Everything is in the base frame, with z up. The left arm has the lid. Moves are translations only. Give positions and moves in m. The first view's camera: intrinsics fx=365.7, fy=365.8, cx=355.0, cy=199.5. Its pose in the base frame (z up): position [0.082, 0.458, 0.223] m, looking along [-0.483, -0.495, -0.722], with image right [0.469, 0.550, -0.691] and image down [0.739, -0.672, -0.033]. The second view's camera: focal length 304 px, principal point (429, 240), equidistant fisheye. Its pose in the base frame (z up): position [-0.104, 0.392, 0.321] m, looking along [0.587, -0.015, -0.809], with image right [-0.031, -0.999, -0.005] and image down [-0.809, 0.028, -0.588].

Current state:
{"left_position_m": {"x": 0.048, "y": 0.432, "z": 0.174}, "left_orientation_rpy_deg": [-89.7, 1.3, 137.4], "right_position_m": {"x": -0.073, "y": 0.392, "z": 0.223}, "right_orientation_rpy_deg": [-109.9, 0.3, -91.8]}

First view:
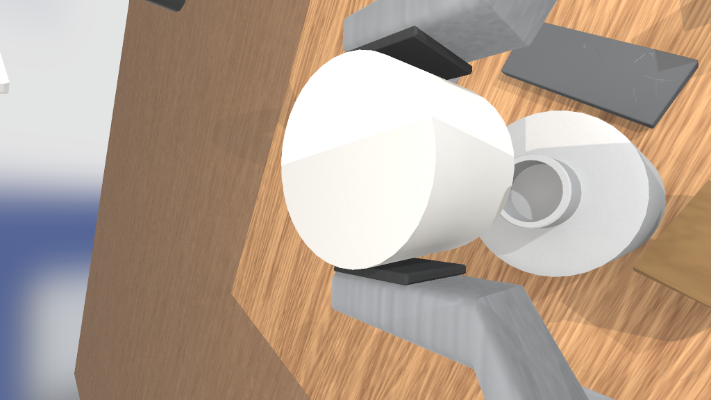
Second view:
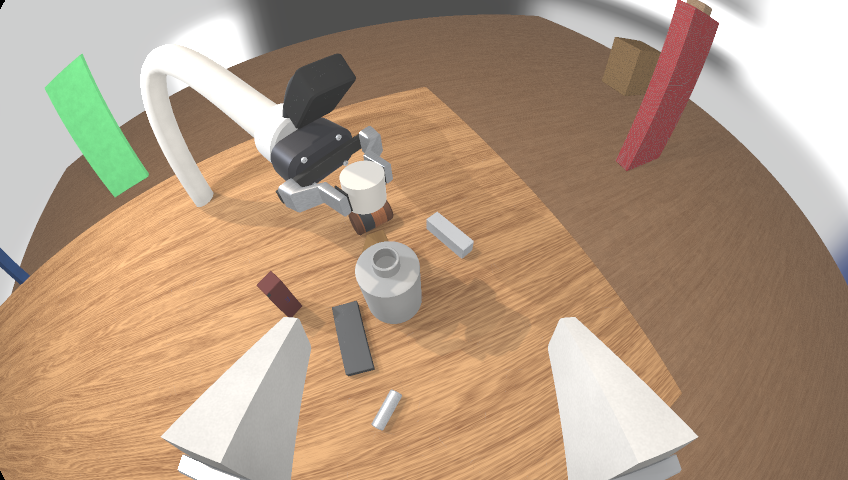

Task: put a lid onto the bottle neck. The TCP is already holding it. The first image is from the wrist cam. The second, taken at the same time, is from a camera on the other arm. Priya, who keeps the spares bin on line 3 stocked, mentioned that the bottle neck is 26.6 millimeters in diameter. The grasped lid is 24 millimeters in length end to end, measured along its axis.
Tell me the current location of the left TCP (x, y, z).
{"x": 0.048, "y": 0.432, "z": 0.174}
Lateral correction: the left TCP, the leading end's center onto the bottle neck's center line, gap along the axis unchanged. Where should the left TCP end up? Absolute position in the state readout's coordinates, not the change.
{"x": 0.044, "y": 0.427, "z": 0.174}
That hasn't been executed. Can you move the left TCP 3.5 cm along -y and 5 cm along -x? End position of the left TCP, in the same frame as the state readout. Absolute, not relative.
{"x": -0.002, "y": 0.397, "z": 0.174}
